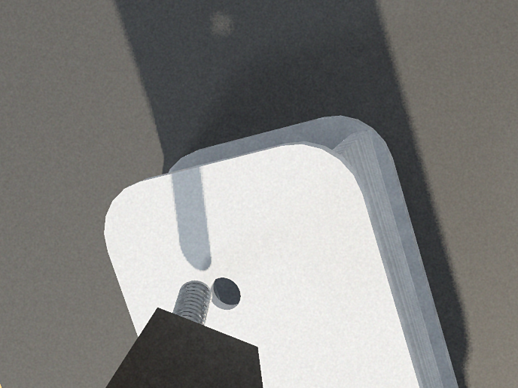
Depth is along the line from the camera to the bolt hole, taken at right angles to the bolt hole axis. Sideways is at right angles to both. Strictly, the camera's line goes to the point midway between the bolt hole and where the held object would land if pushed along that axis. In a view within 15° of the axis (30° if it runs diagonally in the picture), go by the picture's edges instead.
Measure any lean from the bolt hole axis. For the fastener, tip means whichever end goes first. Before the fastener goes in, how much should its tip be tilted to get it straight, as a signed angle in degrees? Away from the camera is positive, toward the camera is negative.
-4°
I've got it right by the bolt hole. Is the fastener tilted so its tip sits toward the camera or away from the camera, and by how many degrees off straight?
Tip away from the camera, 4°
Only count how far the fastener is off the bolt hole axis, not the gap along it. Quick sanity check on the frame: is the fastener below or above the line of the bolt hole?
Above
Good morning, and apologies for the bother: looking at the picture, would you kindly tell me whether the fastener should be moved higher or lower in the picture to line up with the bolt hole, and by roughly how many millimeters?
Lower, by 2.9 mm
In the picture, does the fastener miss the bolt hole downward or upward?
It misses upward in the picture.
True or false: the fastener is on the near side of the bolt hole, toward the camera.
False
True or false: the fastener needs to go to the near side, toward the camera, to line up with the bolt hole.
True
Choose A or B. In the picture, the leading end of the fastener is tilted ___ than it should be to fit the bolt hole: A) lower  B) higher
B
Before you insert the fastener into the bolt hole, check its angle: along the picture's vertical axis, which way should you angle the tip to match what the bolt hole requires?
Down
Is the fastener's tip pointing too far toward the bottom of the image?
No
